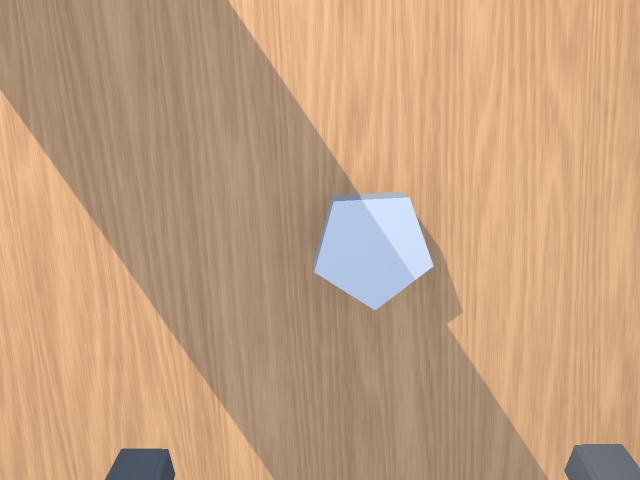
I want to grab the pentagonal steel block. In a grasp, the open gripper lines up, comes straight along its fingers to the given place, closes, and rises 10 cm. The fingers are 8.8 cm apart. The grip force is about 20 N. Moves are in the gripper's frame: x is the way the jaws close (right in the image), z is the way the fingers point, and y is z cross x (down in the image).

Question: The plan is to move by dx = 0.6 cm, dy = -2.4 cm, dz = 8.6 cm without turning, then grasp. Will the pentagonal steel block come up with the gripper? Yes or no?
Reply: Yes

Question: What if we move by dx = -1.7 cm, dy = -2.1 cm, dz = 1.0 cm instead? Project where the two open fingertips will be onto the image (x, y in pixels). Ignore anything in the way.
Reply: (87, 358) and (492, 354)

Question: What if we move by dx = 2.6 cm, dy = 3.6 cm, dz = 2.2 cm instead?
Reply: (297, 466) and (589, 464)
